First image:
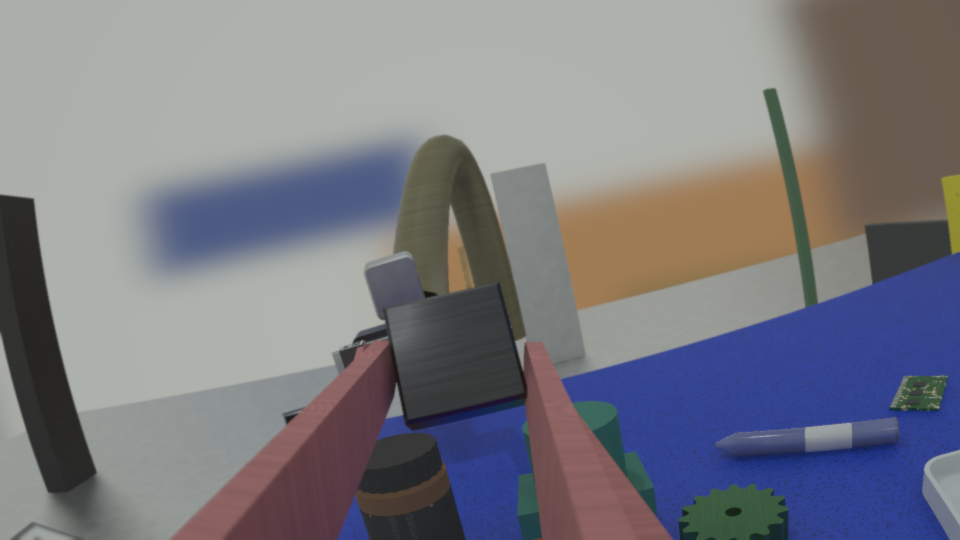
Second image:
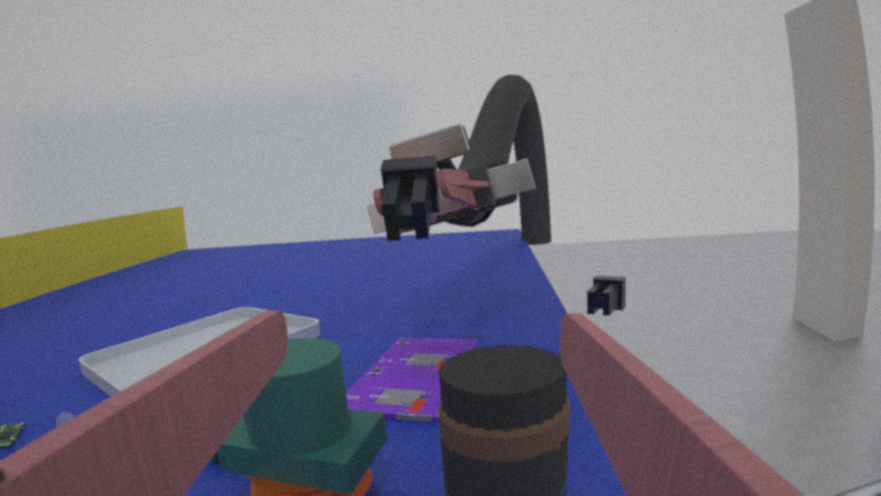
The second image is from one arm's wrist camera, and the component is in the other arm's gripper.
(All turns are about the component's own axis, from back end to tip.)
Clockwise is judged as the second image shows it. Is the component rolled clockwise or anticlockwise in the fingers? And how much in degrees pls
clockwise, 14°
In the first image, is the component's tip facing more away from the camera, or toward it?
away
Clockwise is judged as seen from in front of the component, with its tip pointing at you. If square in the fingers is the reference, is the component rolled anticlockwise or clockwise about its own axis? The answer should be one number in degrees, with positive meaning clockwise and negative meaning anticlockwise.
14
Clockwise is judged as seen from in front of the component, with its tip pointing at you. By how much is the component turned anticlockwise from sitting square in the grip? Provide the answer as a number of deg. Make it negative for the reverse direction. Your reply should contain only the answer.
-14
